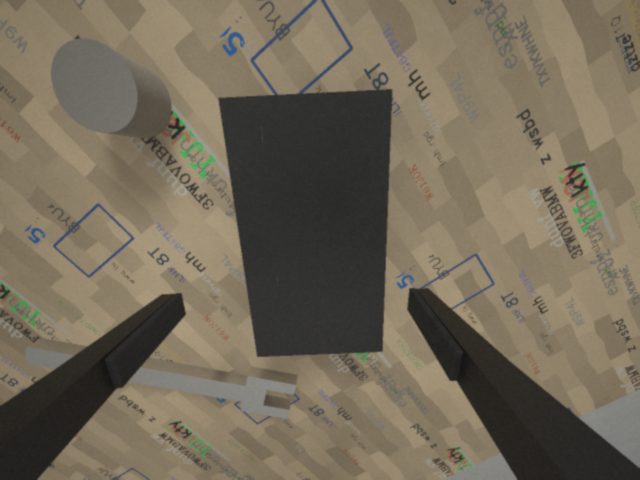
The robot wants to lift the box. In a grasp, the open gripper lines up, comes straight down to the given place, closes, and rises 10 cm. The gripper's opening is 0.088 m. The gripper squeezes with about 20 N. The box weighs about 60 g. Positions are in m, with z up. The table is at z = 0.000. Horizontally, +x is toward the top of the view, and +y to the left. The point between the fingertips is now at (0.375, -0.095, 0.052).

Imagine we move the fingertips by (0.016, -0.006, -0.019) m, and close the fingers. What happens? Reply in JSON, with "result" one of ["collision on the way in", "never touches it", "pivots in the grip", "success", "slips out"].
{"result": "never touches it"}

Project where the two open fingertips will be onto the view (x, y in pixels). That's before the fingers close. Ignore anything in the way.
(213, 248) and (409, 244)

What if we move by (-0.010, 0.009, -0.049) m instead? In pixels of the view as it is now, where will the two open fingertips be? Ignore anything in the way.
(215, 273) and (362, 269)

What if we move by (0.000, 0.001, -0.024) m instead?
(208, 276) and (389, 272)
